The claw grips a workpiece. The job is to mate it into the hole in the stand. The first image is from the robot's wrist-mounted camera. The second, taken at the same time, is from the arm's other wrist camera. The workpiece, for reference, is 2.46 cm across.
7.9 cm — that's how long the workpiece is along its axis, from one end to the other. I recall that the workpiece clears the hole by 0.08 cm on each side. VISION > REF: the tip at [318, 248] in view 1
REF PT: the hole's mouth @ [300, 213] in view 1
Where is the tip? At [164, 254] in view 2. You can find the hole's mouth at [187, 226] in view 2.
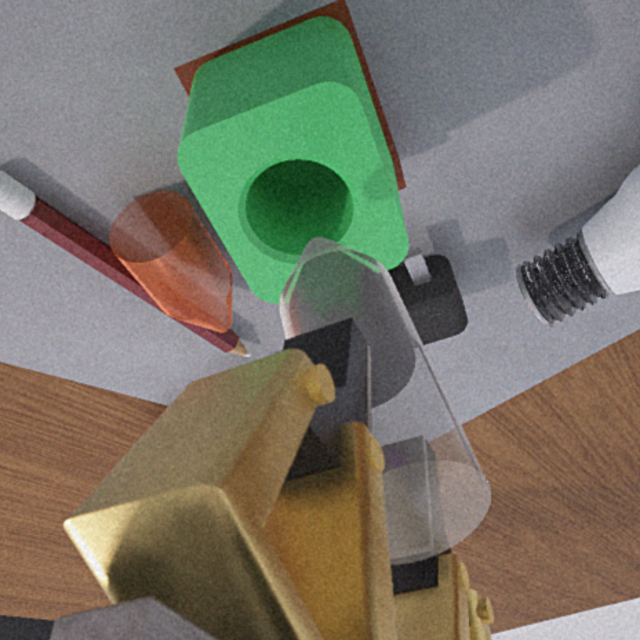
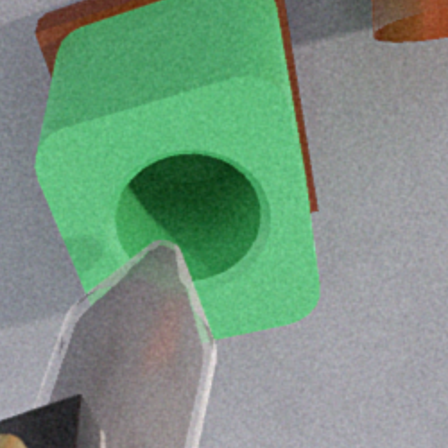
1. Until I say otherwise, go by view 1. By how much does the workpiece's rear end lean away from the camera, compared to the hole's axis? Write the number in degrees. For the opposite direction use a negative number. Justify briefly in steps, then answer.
Tip at [318, 248]
50 mm back along its center line: [368, 389]
If it were straight, that would be at [326, 408]
The difference has a component of 14.4 px towards the camera
At about 3.74 px/mm, that's 14.4 / 3.74 = 3.9 mm
Its rear end leans asin(3.9 / 50) = 4° that way, so its tip points away from the camera
So: -4

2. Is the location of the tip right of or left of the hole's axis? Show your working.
Tip at [318, 248], hole at [300, 213]
Gap along the axis ≈ 11.6 mm
Pushed straight in, it lands at [317, 220]
Its miss has a component of 16.9 px right
Scale that way ≈ 4.14 px/mm
Offset = 16.9 / 4.14 = 4.1 mm
So: right

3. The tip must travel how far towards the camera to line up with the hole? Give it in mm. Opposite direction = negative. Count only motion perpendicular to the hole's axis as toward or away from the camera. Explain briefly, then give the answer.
View 1: tip at [318, 248], hole at [300, 213]
View 2: tip at [164, 254], hole at [187, 226]
Let g be the gap along the axis, d the offset away from view 1's camera, and s the offset to the right in view 1
s ≈ 4.1 mm
In view 1 it looks 7.8 mm out along the axis: 0.53 g + 0.85 d - 0.02 s = 7.8
In view 2 it looks 4.4 mm out along the axis: 0.56 g - 0.83 d - 0.08 s = 4.4
Solving: g = 11.5 mm, d = 2.1 mm
So: 2.1
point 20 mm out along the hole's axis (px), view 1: [301, 263]
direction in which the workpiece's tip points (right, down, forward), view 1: [-0.22, -0.68, 0.70]
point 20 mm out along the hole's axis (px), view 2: [186, 297]
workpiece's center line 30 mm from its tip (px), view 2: [127, 383]
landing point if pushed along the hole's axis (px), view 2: [165, 215]
